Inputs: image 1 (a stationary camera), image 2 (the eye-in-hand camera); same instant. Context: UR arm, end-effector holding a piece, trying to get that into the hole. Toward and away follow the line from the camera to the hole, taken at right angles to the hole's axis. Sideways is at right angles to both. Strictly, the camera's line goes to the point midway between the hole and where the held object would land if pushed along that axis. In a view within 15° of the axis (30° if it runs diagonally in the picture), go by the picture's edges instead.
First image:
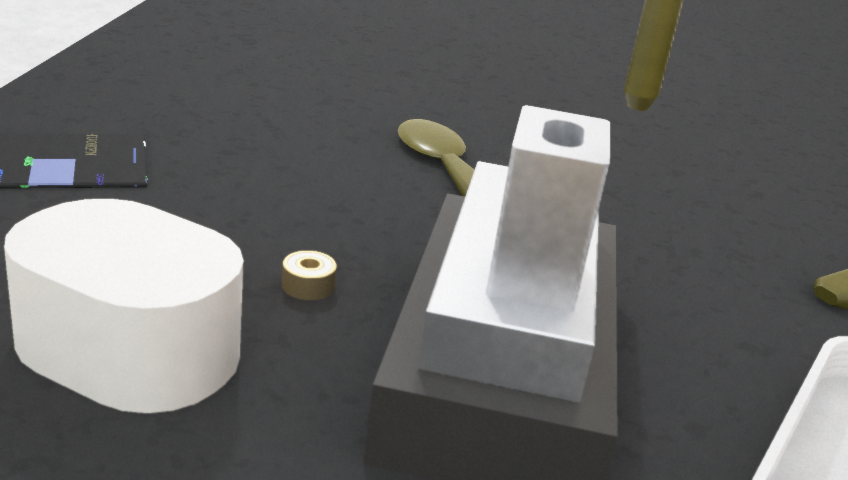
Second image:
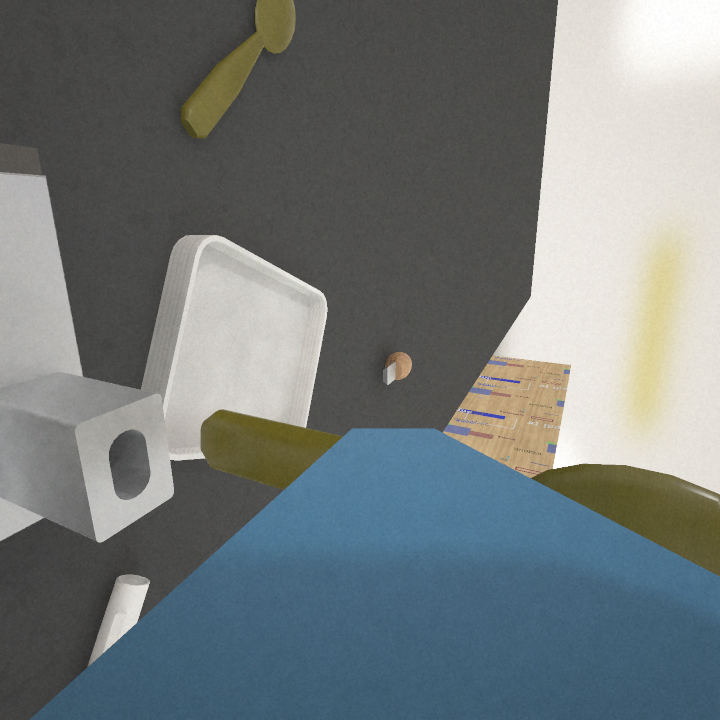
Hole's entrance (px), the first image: [563, 133]
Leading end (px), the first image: [638, 104]
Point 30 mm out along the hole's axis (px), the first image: [590, 3]
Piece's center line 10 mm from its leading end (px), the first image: [649, 61]
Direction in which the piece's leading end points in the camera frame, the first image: [-0.12, 0.87, 0.47]
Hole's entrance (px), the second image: [130, 464]
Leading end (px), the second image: [207, 435]
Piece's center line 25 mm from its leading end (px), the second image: [288, 457]
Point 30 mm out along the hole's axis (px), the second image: [229, 497]
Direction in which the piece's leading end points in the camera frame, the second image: [-0.90, -0.12, 0.42]
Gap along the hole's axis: 9.1 mm
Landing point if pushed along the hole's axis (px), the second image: [181, 429]
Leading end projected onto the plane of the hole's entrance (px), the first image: [629, 141]

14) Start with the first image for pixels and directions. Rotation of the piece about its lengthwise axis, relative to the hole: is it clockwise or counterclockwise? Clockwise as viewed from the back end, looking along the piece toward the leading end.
Clockwise

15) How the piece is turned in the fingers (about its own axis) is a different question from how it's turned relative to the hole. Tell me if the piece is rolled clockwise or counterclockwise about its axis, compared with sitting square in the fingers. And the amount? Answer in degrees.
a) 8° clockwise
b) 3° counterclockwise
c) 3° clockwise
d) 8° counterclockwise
a

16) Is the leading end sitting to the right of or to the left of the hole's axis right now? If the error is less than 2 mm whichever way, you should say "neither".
Right

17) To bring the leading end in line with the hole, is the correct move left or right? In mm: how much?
Left, 15.2 mm
